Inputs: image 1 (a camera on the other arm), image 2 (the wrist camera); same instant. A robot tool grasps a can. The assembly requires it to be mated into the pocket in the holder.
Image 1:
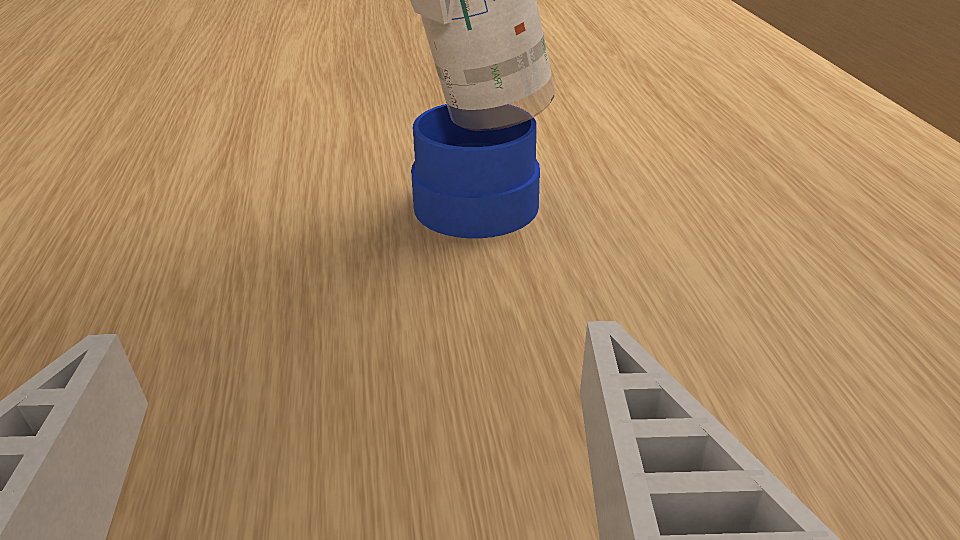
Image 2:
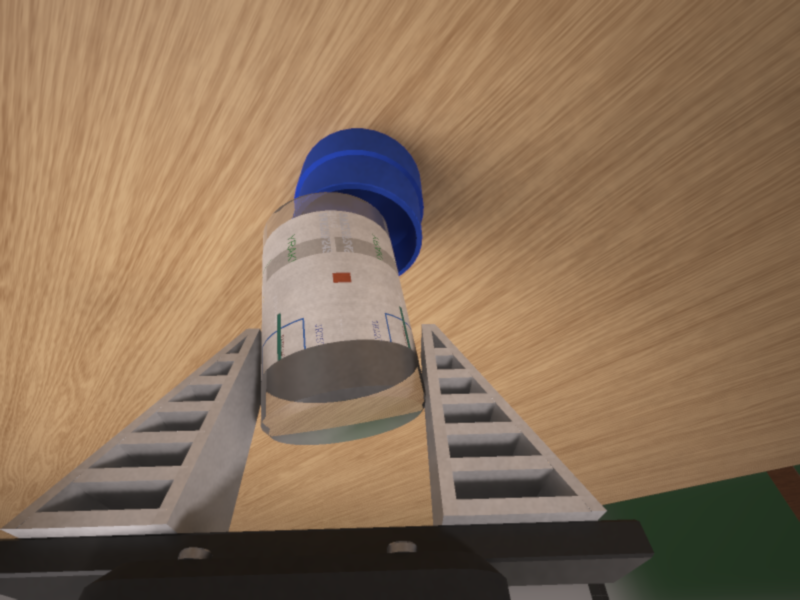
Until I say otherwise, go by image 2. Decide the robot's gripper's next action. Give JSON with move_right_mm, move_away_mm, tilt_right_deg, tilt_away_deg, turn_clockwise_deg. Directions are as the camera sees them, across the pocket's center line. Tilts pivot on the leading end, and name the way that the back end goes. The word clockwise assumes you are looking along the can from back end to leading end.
{"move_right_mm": 11.9, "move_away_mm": 5.2, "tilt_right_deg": -11, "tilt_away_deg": -7, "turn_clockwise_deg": 0}
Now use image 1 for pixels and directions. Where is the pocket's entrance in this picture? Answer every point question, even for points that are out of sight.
[474, 123]
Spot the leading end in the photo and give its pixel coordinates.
[503, 107]
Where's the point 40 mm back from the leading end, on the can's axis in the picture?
[481, 18]
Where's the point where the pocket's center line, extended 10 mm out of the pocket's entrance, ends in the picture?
[474, 101]
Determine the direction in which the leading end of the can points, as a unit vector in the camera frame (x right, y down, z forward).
[0.24, 0.79, 0.56]
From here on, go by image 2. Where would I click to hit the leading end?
[327, 236]
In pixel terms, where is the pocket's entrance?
[357, 242]
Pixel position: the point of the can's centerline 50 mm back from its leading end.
[341, 353]
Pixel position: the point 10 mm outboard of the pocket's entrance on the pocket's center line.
[355, 258]
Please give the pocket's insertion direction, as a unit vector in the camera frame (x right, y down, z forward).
[-0.02, -0.75, 0.67]
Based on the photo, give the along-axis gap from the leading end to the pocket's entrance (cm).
0.59 cm
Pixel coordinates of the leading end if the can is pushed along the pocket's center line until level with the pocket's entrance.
[329, 227]
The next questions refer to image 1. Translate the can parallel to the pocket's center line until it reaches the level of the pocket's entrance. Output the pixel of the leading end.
[503, 120]
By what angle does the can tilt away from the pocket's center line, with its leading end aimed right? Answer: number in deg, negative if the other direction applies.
+13.2
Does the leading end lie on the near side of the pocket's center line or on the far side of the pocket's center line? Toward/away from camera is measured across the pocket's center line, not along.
far side
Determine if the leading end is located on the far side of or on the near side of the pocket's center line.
far side
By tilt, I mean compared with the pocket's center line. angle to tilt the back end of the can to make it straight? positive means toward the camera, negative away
-1.6°
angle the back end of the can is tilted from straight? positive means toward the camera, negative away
+1.6°
